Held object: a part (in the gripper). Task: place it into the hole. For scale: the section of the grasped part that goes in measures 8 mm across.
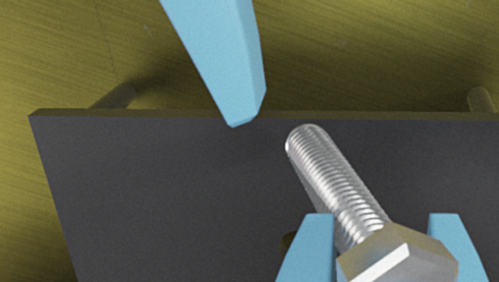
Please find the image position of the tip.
[307, 144]
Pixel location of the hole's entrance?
[299, 249]
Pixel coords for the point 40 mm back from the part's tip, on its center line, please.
[378, 257]
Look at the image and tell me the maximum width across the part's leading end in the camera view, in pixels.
43 px
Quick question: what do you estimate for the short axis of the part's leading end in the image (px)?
40 px
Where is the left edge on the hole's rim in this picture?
[278, 243]
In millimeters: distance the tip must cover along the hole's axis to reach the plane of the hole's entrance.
7.6 mm
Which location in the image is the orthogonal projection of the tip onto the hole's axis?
[295, 269]
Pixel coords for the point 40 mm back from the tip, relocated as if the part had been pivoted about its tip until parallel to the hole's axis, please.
[268, 273]
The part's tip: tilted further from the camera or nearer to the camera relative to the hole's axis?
Further
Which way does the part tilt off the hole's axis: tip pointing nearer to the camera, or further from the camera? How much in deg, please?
Further, 7°
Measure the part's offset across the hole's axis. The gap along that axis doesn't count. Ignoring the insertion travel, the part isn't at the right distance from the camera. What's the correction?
Move it farther from the camera.
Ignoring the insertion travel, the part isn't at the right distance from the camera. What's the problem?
It's too close to the camera.
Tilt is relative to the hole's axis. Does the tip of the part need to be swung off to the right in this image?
Yes.
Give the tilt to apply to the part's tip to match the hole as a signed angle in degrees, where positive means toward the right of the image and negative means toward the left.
+18°
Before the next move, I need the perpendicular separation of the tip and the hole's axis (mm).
26.9 mm
